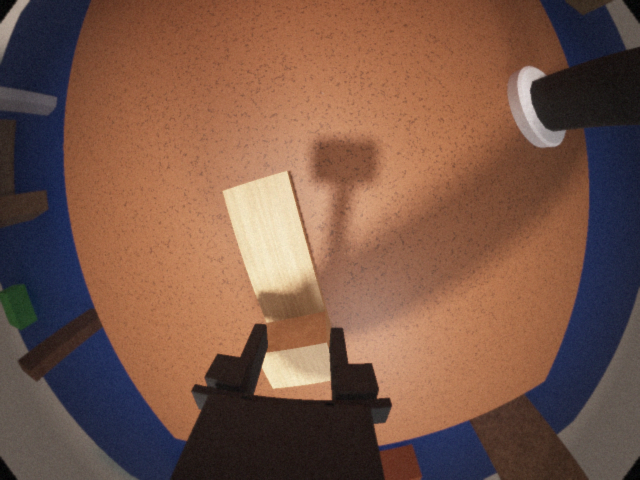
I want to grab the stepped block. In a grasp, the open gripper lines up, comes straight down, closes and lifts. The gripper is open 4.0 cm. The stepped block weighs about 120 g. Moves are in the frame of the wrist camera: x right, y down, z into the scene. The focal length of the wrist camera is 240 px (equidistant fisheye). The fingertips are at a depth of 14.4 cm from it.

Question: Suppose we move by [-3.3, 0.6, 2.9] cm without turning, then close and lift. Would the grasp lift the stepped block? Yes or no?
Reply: No
